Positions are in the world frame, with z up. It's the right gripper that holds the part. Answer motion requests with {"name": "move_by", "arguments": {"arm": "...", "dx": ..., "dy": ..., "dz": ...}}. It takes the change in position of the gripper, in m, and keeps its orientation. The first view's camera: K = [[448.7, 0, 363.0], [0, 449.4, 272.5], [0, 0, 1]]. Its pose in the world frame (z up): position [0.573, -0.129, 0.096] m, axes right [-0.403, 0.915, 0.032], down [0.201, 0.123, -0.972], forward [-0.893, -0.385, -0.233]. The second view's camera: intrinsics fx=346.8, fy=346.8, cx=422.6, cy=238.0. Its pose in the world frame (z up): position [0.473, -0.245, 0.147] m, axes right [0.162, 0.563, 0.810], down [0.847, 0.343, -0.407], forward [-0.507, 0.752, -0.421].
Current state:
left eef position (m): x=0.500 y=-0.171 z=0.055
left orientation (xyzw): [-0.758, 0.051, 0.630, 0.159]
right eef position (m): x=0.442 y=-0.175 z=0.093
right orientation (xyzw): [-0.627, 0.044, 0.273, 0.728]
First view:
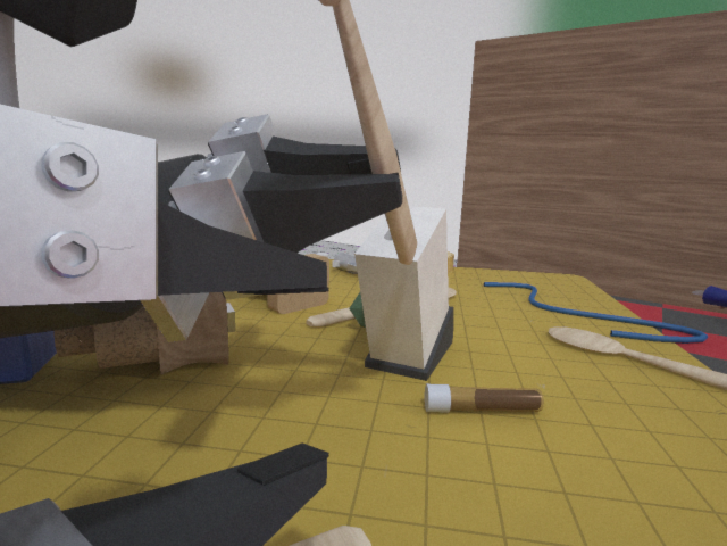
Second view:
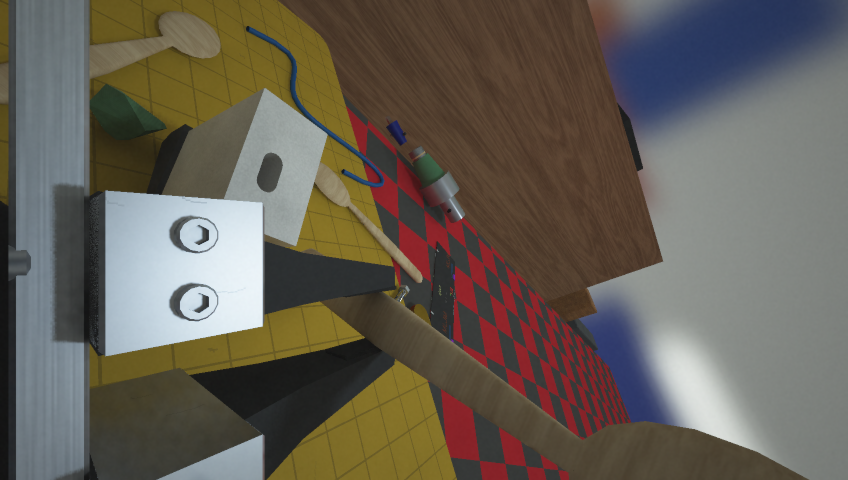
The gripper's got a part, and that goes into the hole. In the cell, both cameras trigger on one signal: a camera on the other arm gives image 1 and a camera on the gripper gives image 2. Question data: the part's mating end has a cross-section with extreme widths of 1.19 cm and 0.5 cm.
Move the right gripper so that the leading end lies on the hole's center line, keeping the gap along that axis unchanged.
{"name": "move_by", "arguments": {"arm": "right", "dx": -0.024, "dy": -0.016, "dz": 0.010}}
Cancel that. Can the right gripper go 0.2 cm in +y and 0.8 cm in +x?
{"name": "move_by", "arguments": {"arm": "right", "dx": 0.008, "dy": 0.002, "dz": 0.000}}
